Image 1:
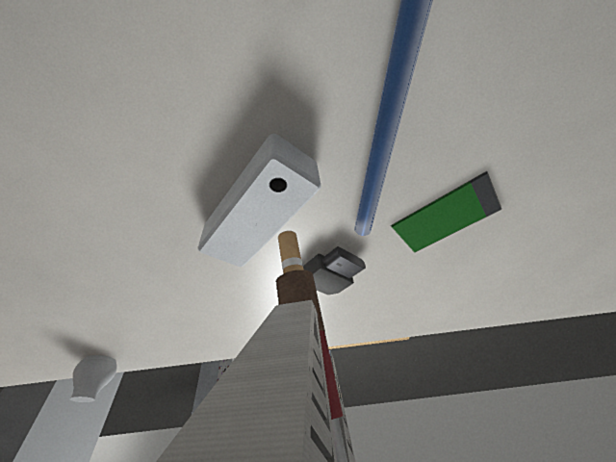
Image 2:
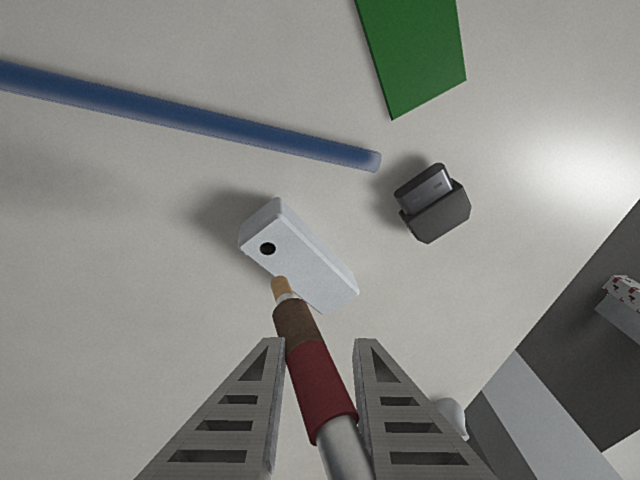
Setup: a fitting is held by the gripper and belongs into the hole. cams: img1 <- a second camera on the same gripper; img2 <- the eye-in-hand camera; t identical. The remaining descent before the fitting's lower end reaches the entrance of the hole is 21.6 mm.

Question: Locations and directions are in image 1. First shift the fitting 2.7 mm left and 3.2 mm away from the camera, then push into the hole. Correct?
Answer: No. That move goes the wrong way. Tilt the fitting's tail end 7° left and 10° toward the camera, pivoting on its tip. Shift the fitting 2.7 mm left and 3.2 mm toward the camera. Then guide it straight in.
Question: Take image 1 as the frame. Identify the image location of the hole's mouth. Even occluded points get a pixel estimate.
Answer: (278, 185)
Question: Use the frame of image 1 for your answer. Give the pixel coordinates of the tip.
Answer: (287, 235)
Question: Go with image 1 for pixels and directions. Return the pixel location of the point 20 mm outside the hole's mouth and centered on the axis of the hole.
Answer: (278, 224)
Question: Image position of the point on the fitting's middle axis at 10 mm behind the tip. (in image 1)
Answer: (292, 265)
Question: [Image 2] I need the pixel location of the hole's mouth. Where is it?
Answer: (267, 248)
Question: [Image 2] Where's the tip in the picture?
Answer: (278, 282)
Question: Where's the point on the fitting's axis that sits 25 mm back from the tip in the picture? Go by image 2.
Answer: (301, 342)
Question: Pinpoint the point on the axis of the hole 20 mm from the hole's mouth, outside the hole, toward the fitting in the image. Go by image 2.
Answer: (267, 283)
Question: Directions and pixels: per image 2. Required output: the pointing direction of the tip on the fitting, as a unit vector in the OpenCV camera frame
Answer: [-0.35, -0.46, 0.81]
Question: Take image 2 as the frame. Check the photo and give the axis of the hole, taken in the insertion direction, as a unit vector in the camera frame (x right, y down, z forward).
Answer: [-0.15, -0.55, 0.82]
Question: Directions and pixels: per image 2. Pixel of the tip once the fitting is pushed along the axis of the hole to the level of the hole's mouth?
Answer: (277, 244)
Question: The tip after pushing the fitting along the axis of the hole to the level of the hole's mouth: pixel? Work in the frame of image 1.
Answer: (285, 192)
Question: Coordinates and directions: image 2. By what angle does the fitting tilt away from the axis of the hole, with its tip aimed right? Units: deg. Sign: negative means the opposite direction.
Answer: -12
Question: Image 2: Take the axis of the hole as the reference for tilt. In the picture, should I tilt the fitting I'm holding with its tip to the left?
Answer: No
